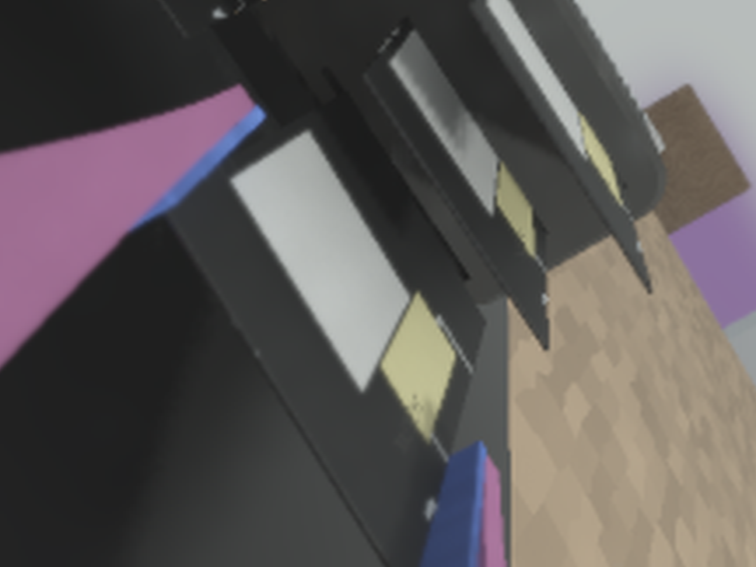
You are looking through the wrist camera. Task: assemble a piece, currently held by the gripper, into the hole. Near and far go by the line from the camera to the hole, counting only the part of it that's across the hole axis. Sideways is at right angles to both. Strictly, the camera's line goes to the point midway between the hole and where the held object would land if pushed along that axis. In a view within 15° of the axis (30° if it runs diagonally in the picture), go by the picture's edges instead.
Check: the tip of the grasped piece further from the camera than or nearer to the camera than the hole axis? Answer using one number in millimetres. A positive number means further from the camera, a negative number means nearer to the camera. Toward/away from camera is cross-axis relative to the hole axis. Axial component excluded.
0.4
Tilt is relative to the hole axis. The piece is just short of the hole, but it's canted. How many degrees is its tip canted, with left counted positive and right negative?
-5°
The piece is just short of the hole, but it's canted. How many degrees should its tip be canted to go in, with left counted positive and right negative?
+5°
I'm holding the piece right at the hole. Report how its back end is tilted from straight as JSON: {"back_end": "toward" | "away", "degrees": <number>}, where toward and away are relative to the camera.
{"back_end": "toward", "degrees": 4}
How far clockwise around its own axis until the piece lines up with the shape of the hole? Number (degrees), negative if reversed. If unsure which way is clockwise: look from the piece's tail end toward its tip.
-1
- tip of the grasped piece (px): (416, 208)
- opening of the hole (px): (397, 177)
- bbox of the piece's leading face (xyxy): [347, 96, 483, 317]
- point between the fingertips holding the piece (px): (342, 303)
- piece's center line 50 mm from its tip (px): (358, 294)
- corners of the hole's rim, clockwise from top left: (320, 72), (328, 67), (470, 276), (462, 281)
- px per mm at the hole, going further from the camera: 4.5
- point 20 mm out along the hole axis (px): (383, 209)
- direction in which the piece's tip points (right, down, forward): [0.06, -0.14, 0.99]
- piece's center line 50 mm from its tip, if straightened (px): (378, 323)
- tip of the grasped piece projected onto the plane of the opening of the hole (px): (422, 188)
